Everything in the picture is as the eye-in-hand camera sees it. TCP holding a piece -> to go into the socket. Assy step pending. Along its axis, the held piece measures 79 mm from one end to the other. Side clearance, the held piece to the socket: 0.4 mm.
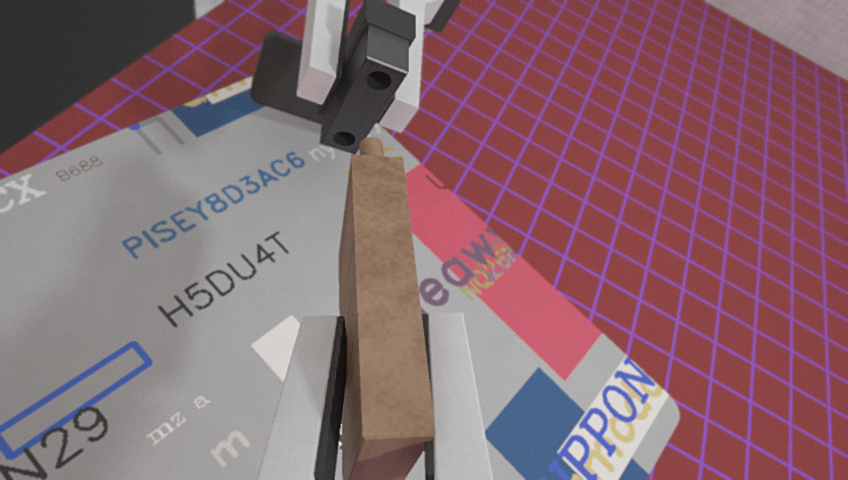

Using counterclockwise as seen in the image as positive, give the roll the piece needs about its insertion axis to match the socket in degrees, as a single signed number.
-16

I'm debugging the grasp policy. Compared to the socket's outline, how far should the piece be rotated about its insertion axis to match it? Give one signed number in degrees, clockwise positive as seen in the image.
16°

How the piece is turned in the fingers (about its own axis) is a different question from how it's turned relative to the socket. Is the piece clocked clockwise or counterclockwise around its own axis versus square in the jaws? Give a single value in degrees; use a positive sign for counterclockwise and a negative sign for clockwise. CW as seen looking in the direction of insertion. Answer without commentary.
-11

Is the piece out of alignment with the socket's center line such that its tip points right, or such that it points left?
left

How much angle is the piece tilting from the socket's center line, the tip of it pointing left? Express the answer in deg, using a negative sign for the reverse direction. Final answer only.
5

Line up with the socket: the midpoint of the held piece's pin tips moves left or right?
left

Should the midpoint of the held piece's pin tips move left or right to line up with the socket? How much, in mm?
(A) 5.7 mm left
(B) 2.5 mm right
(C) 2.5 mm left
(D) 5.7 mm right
C

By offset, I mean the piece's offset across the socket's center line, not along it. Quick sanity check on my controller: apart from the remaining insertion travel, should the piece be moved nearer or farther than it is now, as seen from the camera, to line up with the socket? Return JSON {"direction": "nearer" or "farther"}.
{"direction": "nearer"}

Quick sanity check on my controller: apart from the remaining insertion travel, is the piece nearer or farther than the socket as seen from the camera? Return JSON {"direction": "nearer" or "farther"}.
{"direction": "farther"}

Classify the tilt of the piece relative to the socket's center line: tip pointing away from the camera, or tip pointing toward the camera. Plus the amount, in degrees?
away, 6°

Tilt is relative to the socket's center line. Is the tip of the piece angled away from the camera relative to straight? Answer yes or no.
yes

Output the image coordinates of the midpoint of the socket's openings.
(360, 111)

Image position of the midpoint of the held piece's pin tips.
(365, 178)

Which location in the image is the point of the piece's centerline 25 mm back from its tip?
(369, 250)

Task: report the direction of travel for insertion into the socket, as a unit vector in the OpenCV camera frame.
[-0.01, -0.86, 0.51]

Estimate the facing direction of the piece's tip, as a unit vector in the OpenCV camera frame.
[-0.11, -0.80, 0.59]

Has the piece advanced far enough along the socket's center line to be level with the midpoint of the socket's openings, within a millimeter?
no

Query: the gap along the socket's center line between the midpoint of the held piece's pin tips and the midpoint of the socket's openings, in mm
20.4 mm

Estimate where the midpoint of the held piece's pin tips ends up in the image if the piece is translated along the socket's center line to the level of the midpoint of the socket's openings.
(368, 124)
